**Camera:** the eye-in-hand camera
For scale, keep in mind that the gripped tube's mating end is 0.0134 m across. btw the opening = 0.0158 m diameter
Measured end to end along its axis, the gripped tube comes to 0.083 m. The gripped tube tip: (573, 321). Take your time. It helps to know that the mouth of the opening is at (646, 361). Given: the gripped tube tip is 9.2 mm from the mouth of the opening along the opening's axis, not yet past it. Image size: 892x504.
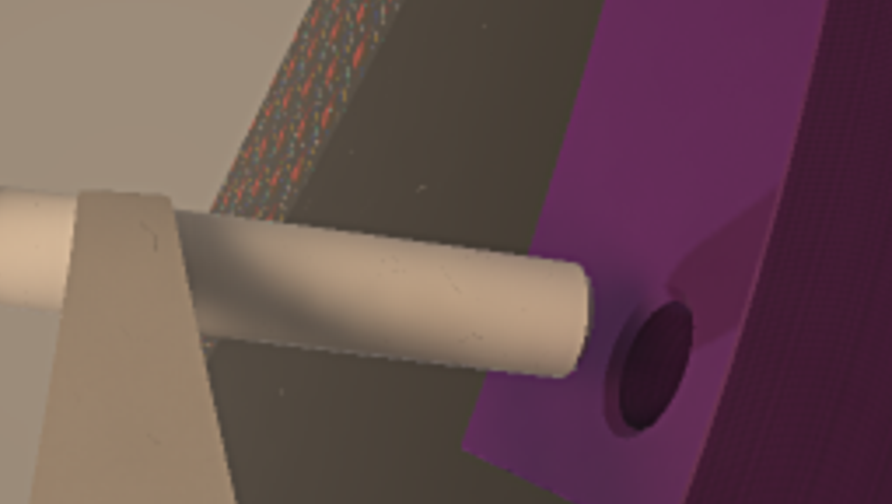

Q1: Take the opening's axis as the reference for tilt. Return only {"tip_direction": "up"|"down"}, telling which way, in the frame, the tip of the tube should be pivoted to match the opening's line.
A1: {"tip_direction": "down"}

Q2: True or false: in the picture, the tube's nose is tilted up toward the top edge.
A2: True

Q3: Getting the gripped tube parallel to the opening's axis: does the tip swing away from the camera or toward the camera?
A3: away

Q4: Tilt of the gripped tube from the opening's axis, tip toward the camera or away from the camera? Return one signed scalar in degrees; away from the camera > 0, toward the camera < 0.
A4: -3

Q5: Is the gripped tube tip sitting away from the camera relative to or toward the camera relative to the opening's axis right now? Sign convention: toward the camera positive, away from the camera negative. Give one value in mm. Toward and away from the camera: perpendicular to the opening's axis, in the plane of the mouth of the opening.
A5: -3.6

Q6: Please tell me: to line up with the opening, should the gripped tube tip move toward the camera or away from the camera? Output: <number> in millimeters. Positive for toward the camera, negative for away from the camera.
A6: 3.6
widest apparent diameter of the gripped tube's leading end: 104 px
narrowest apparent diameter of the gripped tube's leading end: 38 px
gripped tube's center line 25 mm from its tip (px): (368, 295)
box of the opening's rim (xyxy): [609, 297, 685, 426]
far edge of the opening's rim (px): (617, 350)
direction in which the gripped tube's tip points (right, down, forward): [0.99, 0.13, 0.01]
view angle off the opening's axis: 61°
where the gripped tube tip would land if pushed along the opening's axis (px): (636, 345)
